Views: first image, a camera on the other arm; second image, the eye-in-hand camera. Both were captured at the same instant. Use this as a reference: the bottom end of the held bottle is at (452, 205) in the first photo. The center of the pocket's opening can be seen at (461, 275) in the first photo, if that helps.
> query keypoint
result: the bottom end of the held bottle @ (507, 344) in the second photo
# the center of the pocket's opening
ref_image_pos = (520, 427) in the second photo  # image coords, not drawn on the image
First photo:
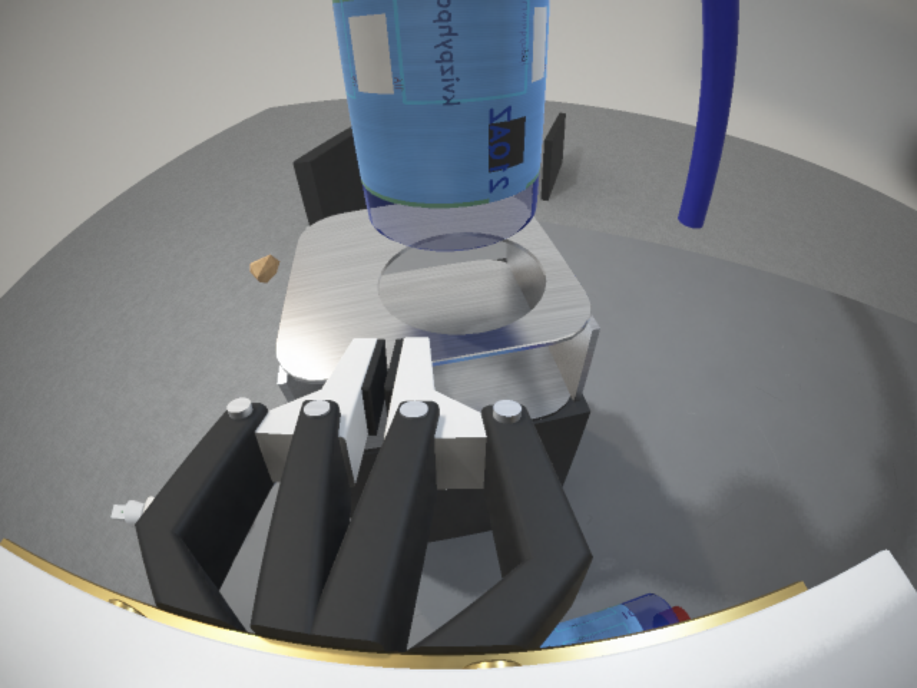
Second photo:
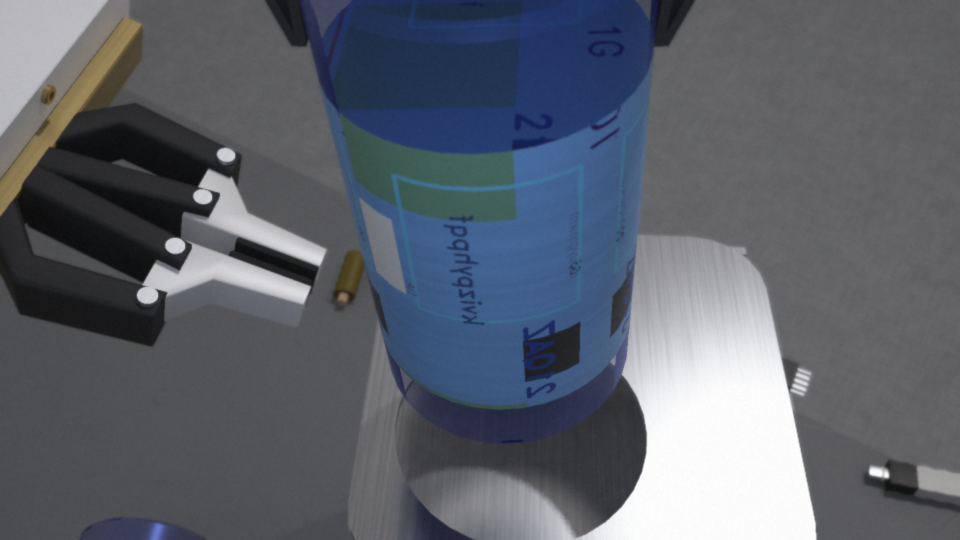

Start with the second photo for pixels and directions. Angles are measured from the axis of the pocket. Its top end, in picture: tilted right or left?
left
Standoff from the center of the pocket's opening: 31.5 mm
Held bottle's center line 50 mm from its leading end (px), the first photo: (443, 50)
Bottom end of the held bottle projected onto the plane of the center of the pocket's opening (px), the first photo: (457, 282)
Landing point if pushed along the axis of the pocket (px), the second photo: (504, 418)
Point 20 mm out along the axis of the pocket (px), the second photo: (523, 383)

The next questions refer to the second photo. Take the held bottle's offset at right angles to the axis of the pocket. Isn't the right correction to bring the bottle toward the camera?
Yes

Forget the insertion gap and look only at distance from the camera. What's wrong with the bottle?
Too far from the camera.
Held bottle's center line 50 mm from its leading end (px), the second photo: (494, 183)
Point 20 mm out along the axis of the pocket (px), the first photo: (458, 229)

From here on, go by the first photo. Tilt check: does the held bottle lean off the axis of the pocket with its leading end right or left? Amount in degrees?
Left, 1°
